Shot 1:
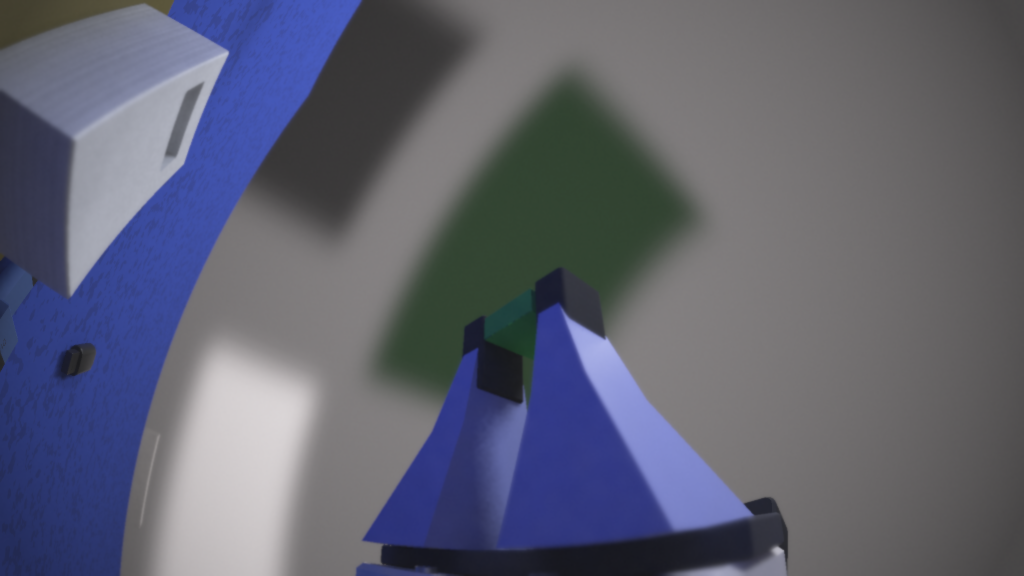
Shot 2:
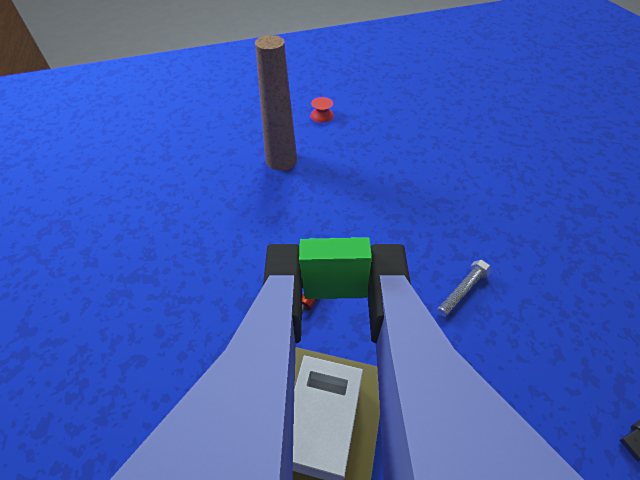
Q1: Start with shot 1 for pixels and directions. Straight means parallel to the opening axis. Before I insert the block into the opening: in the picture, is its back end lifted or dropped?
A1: Lifted
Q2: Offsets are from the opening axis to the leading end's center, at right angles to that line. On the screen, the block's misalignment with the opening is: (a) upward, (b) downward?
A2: (b) downward
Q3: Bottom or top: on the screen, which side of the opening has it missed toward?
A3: bottom
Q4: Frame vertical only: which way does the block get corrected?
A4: Toward the top
